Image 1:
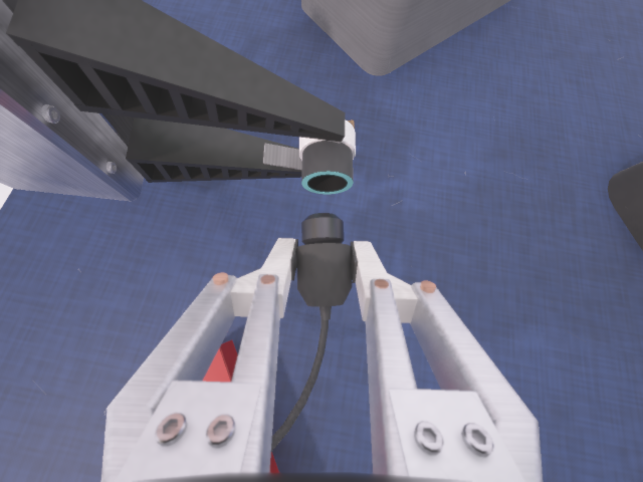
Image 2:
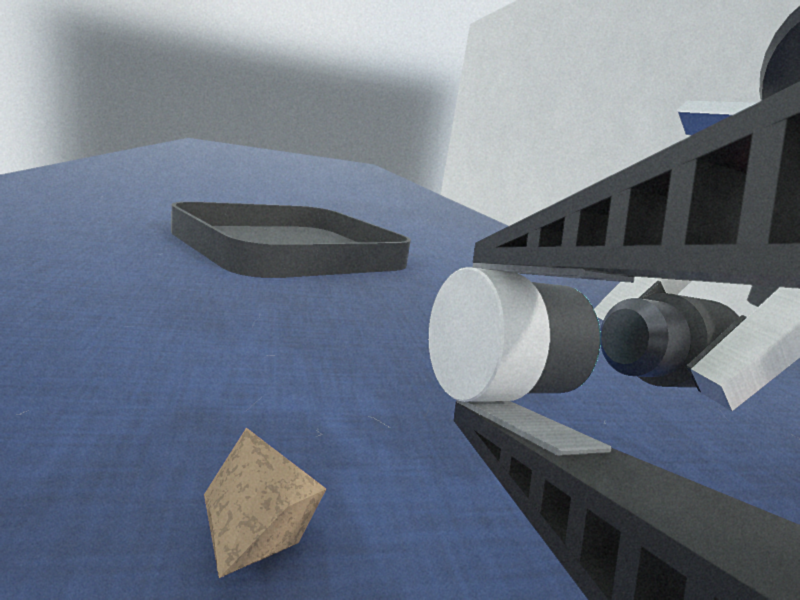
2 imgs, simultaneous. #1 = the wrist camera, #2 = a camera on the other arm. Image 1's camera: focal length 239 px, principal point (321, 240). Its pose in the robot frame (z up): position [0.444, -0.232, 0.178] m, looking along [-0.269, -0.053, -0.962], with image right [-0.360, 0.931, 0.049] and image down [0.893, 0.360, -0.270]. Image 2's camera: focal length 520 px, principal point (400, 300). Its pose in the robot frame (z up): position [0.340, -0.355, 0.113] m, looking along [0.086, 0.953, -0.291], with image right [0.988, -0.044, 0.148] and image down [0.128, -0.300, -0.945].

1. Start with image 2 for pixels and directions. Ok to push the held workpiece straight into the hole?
Not yet. Swing the held workpiece's back end 3° nearer to the camera, pivoting on its leading end. Shift the held workpiece 1.5 mm toward the bottom of the picture and 3.3 mm further from the camera. Then guide it straight in.

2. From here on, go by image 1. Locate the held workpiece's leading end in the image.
(322, 216)

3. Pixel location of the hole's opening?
(327, 183)

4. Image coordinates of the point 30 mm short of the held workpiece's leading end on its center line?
(324, 284)

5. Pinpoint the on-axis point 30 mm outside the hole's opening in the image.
(327, 245)

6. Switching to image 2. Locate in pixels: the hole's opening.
(558, 338)

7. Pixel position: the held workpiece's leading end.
(624, 336)

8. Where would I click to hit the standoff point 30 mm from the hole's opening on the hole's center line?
(647, 343)

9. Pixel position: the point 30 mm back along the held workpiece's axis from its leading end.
(698, 342)

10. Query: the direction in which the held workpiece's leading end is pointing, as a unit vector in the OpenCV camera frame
[-0.87, -0.09, -0.48]

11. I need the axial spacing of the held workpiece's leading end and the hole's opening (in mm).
17.4 mm

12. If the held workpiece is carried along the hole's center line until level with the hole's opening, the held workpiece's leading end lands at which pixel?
(569, 332)

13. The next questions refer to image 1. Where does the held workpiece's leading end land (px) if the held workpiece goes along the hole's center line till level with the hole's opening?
(322, 181)

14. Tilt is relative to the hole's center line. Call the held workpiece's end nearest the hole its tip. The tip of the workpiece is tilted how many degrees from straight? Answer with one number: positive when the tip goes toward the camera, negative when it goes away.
+2°

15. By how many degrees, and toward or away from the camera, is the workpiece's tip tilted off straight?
2 degrees, toward the camera.

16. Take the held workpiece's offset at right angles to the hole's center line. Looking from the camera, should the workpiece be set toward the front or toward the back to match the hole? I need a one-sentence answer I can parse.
It should be set toward the back.

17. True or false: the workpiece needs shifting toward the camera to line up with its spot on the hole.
False

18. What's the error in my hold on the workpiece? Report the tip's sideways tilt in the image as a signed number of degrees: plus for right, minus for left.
-2°
